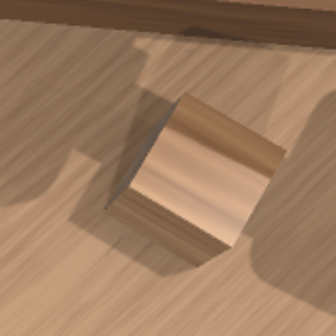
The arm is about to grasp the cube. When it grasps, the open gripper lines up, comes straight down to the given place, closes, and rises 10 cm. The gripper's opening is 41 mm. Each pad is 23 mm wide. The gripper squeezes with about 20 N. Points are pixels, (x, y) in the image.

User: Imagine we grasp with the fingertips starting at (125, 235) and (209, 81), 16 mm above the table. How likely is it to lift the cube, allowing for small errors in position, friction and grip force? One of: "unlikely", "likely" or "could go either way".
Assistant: likely
